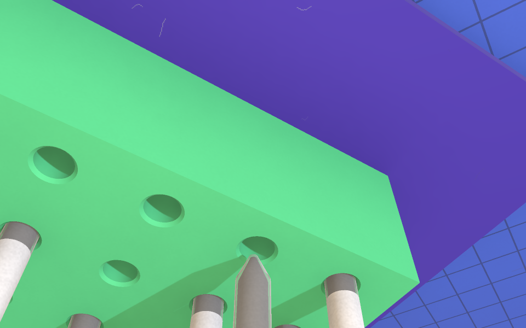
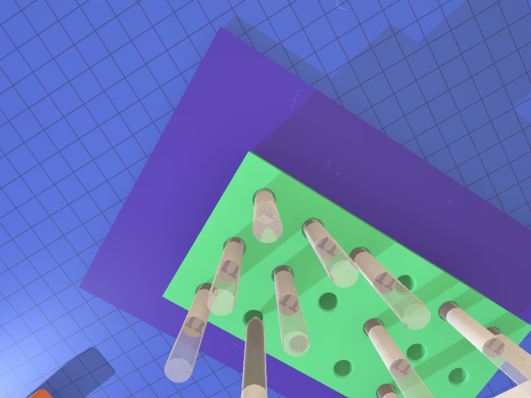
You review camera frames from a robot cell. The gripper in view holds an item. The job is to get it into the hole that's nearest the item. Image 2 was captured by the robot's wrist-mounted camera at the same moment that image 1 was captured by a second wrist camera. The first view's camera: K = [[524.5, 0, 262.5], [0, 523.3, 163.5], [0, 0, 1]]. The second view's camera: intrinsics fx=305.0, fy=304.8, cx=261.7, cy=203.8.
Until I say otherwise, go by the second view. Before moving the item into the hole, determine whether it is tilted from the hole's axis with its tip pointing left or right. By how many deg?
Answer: 0°
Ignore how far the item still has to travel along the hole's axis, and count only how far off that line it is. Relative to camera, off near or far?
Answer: Near
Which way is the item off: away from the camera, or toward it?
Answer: toward
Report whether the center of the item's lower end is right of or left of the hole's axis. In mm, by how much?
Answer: Right, 0.9 mm
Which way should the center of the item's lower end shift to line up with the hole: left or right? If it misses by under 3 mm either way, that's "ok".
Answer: ok
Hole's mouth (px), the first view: (257, 251)
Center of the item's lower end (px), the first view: (253, 256)
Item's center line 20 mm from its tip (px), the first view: (252, 317)
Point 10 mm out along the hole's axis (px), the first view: (256, 279)
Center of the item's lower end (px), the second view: (255, 318)
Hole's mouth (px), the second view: (253, 319)
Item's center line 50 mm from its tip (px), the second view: (254, 392)
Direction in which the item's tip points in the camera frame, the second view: [-0.01, -0.17, 0.98]
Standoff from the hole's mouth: 1.1 mm
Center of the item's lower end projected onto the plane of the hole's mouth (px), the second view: (255, 317)
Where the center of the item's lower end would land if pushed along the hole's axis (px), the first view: (253, 254)
